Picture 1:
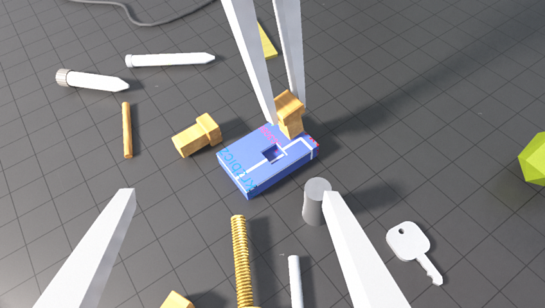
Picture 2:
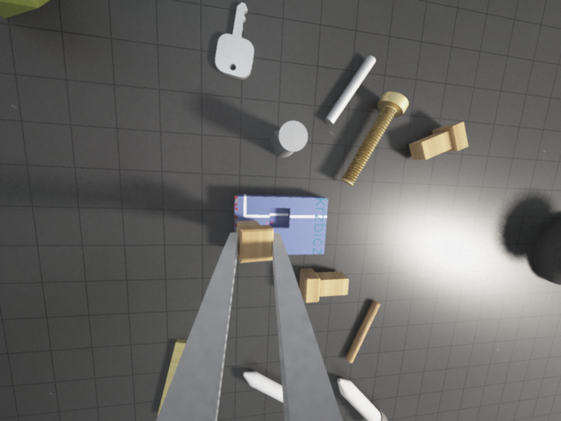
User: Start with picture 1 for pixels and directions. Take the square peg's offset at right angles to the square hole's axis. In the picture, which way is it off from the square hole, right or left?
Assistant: right

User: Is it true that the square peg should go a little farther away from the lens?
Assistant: No

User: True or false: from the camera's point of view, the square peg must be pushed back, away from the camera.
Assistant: False

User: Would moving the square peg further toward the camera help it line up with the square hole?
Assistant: Yes

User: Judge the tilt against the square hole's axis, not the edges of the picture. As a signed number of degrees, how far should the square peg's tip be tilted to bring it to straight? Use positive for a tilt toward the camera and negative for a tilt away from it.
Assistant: +4.7°

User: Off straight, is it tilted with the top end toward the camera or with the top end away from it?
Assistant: Top toward

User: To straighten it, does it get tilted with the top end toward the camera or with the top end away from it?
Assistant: Top away

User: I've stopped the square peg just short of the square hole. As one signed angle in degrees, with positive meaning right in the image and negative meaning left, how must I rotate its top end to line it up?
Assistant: 7.3°

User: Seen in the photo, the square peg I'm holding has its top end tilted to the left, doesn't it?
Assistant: Yes

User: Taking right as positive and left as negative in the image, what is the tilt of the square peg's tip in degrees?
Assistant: 7.3°
